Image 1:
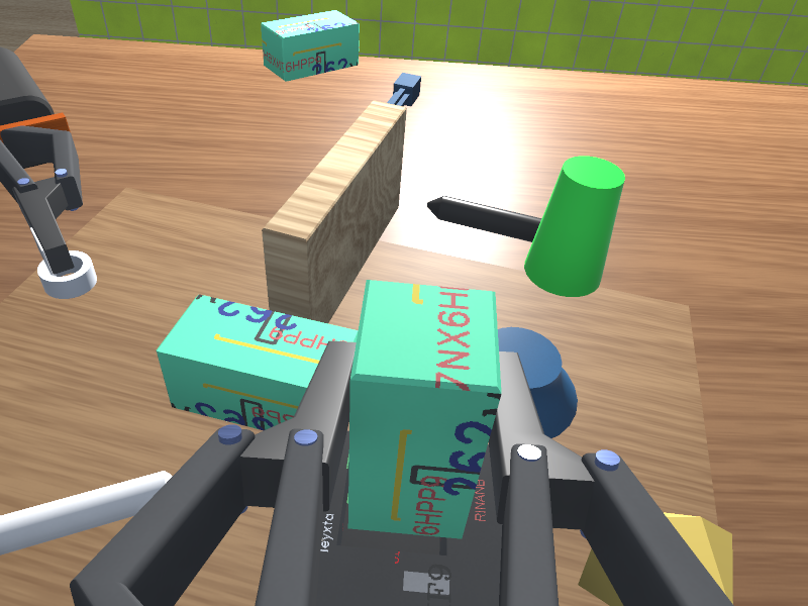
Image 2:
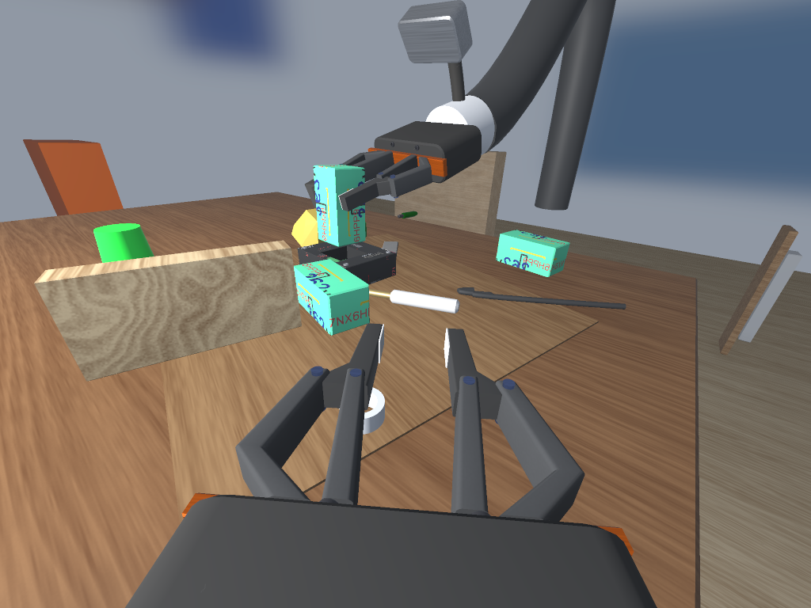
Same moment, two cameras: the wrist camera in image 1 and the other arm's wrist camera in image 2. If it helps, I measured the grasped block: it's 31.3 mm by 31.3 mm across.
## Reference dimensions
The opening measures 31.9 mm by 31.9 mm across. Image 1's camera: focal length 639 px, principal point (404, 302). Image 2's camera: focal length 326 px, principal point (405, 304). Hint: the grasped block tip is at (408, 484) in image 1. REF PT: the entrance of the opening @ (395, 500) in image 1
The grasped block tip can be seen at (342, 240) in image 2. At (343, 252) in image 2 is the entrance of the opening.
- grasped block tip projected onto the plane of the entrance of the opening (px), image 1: (405, 504)
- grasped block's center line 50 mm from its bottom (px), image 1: (422, 374)
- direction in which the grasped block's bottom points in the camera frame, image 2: [-0.05, 0.89, 0.45]
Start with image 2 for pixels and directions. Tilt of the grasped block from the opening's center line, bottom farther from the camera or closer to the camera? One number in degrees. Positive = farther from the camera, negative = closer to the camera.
0
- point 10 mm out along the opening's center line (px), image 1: (397, 482)
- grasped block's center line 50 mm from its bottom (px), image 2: (339, 185)
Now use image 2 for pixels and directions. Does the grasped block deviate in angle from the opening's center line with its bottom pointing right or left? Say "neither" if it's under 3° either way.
neither
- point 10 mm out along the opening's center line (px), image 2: (343, 242)
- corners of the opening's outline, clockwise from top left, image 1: (350, 451), (448, 461), (446, 555), (336, 545)
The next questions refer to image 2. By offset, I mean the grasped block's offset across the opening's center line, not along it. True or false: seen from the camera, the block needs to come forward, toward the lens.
True
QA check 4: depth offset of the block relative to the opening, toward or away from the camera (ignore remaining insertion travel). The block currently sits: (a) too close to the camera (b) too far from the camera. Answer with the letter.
b
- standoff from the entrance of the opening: 11.3 mm
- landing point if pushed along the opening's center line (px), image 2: (342, 251)
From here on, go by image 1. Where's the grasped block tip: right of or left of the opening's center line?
right
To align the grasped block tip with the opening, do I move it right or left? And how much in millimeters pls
left, 3.0 mm
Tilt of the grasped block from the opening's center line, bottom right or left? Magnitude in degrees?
0°
